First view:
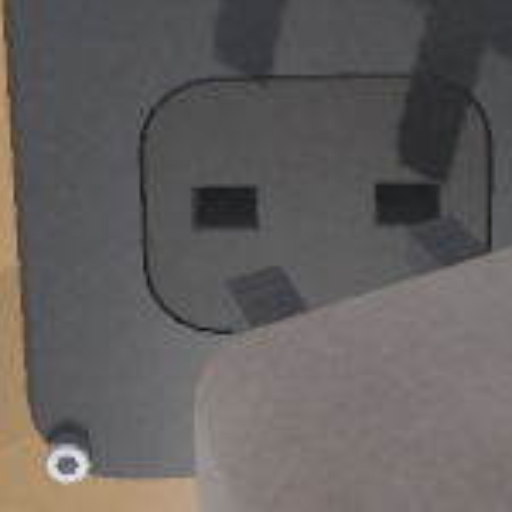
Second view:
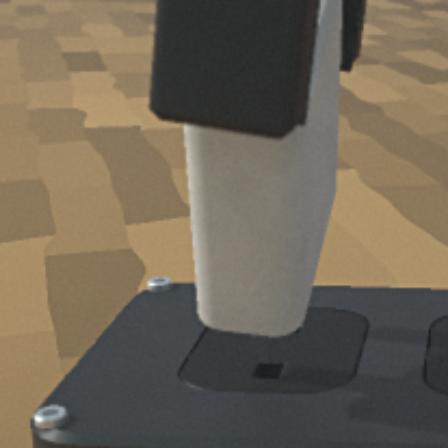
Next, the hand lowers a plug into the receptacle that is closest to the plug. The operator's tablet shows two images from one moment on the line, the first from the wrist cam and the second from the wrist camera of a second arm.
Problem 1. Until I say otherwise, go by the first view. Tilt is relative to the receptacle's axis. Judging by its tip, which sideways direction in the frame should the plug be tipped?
Right
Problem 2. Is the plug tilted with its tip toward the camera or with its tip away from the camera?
It's tilted 3.9° with its tip away from the camera.
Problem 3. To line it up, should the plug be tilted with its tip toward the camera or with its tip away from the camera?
Tilt it 3.9° with its tip toward the camera.
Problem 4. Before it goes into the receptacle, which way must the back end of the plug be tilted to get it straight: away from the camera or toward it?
The back end must be tilted 3.9° away from the camera.
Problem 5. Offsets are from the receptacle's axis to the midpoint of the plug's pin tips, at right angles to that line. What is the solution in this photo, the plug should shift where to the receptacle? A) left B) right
A
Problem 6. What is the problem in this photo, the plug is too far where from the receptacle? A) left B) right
B
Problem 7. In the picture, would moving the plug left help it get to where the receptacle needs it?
Yes
